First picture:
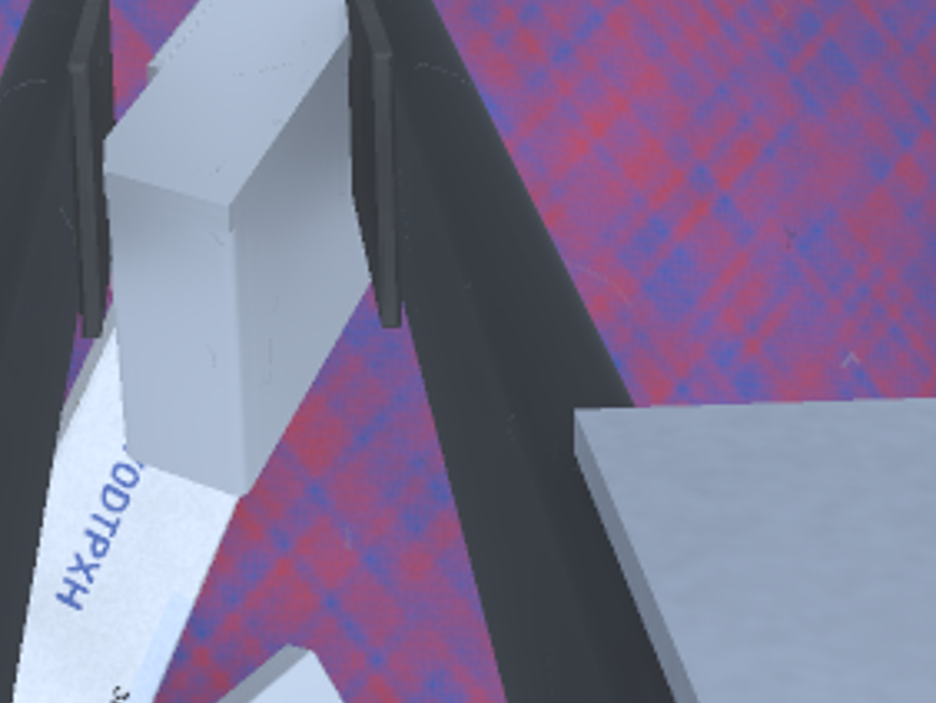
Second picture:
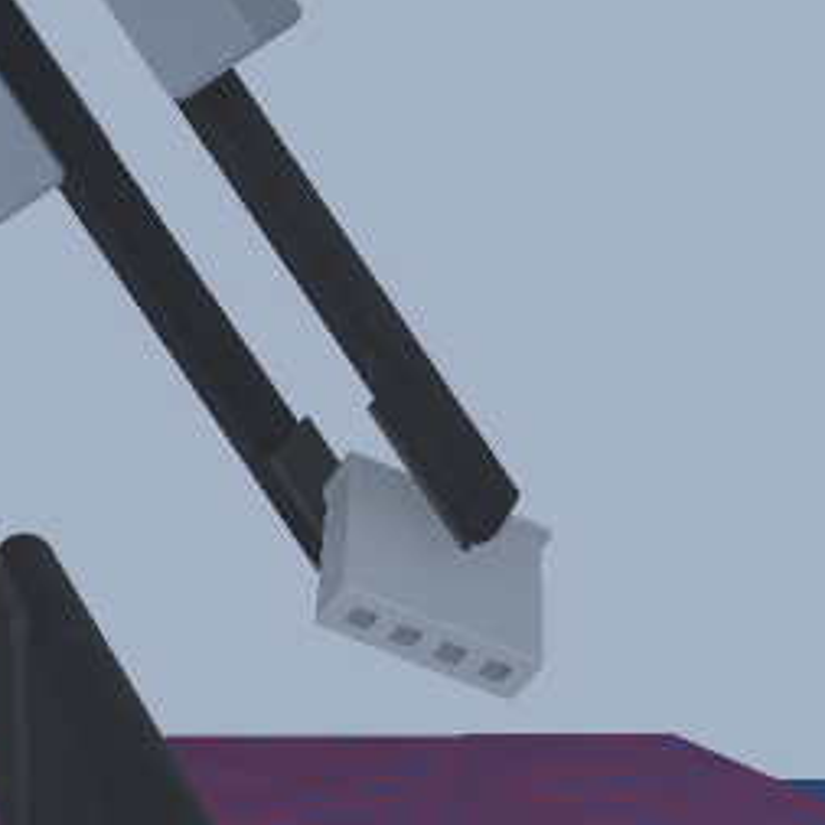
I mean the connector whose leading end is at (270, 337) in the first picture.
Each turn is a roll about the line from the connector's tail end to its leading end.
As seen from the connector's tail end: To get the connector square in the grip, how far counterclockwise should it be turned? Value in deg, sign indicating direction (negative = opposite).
26
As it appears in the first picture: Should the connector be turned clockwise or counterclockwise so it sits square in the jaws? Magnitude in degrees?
26° counterclockwise
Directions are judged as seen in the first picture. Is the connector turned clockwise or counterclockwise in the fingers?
clockwise
